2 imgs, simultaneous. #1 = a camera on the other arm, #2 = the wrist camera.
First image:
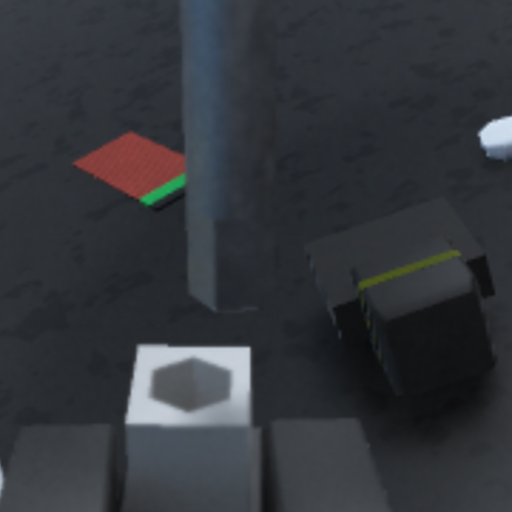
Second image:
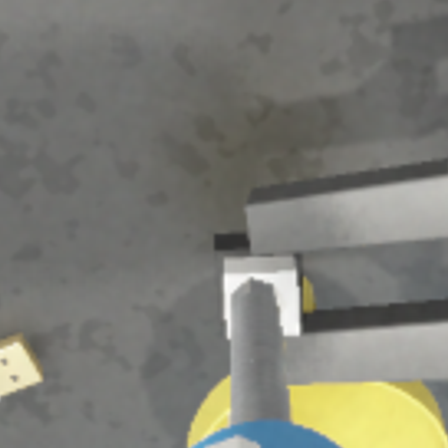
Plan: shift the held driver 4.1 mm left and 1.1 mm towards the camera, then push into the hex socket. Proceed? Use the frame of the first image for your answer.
Not yet. Twist the held driver 20.0° counterclockwise, as seen from its back end. Then make that move, and push it straight in.
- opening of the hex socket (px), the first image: [190, 383]
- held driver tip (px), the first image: [232, 294]
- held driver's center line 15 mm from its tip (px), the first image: [230, 149]
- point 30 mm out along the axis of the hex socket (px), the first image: [182, 98]
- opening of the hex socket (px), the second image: [261, 305]
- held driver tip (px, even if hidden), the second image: [254, 298]
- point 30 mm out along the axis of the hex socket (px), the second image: [268, 362]
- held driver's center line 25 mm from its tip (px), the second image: [257, 347]
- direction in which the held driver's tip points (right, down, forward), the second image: [-0.04, -0.29, 0.96]
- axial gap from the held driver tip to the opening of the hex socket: 9.3 mm
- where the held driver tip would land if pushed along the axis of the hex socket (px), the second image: [253, 283]
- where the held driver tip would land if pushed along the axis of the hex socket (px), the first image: [233, 376]
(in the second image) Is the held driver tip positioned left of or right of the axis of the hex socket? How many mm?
1.1 mm left
